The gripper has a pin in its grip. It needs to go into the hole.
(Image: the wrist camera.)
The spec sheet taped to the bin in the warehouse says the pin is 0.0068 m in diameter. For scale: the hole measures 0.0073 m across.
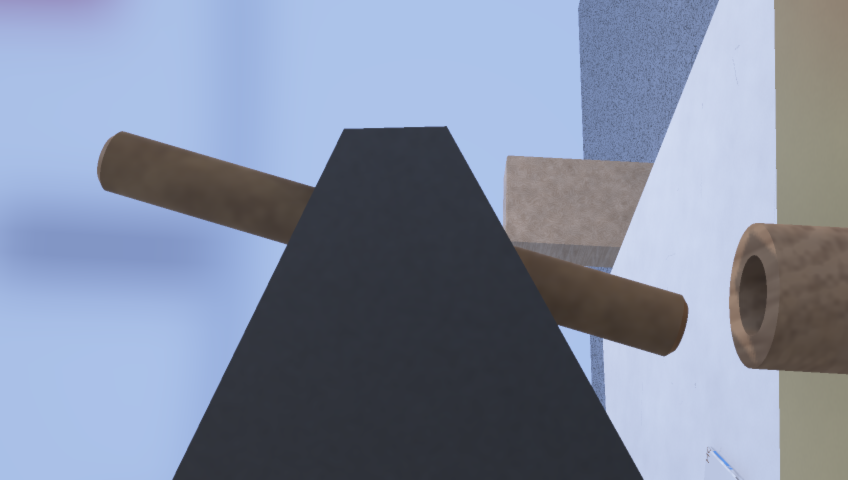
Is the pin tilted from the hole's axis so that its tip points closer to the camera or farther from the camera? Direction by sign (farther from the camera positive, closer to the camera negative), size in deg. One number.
-1

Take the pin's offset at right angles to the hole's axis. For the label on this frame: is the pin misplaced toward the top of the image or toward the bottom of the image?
Bottom

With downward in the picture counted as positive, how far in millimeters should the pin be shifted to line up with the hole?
-3.5 mm

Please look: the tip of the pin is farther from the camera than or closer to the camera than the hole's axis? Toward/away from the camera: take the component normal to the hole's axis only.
farther

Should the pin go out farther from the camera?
No

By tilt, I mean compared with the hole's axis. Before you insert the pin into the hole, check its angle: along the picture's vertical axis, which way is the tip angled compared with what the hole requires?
Down

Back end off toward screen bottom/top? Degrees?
Toward screen top, 13°
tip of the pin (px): (679, 327)
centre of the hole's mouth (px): (752, 295)
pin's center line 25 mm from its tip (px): (451, 260)
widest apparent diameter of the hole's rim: 81 px
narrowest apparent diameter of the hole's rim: 28 px
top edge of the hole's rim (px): (753, 255)
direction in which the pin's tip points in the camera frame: [0.96, 0.28, -0.05]
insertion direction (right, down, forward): [1.00, 0.05, -0.02]
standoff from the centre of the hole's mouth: 2.9 mm
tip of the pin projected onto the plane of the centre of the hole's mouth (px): (707, 329)
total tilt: 13 degrees
